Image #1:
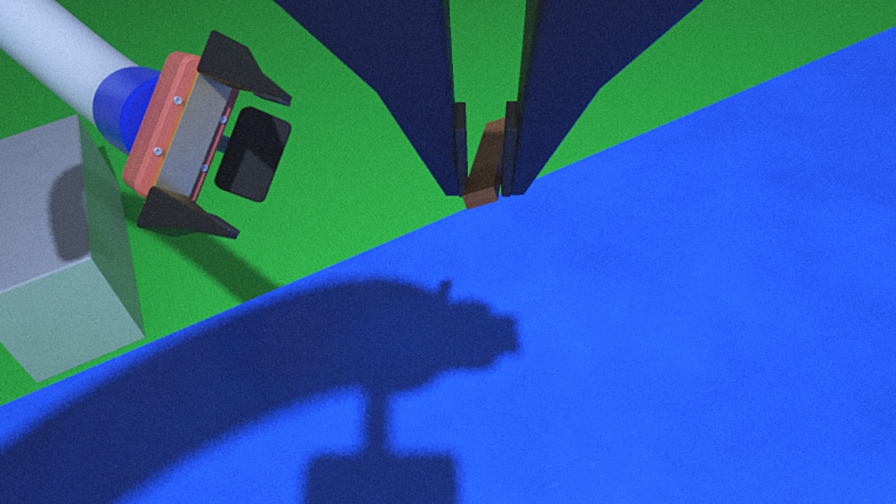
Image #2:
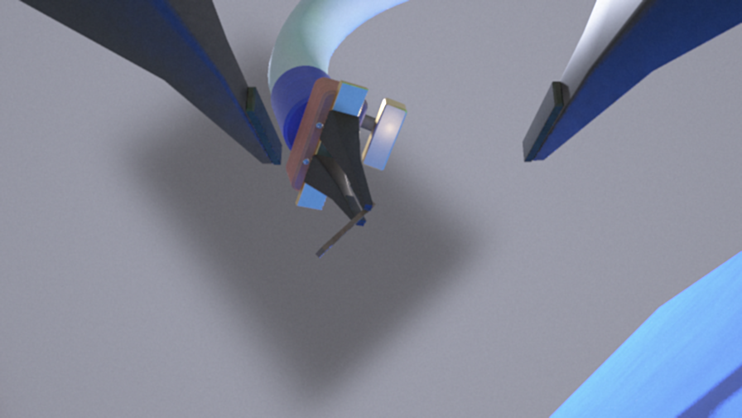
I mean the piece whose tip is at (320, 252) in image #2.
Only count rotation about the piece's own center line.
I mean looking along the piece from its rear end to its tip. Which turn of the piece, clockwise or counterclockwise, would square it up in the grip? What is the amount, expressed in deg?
18° clockwise

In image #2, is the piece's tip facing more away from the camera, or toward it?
toward

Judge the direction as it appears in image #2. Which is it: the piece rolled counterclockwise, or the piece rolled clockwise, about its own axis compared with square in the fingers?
clockwise
